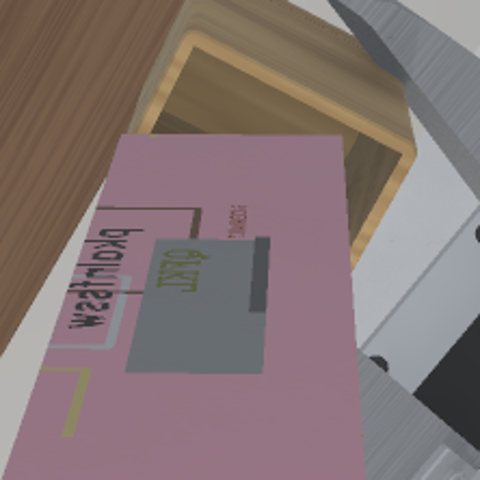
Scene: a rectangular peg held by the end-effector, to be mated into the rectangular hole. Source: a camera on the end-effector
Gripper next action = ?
Roll the rectangular peg 27 degrees clockwise, as seen from its rear end. Move the rectangular peg 3.6 mm to the right and 1.5 mm toward the viewer. Then push it straight in.

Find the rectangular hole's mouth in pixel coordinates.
(263, 168)

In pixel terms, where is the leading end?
(232, 201)

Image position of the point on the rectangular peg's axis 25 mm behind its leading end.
(224, 265)

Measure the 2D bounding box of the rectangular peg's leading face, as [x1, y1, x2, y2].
[121, 133, 342, 267]

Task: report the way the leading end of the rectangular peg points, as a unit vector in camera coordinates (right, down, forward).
[0.01, -0.43, 0.90]

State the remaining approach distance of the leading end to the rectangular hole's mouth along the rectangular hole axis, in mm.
11.0 mm

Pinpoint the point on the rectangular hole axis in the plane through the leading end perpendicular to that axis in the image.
(261, 192)

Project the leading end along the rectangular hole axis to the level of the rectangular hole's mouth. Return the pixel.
(235, 177)

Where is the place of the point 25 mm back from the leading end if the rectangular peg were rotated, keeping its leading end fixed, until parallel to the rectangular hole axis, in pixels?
(224, 265)
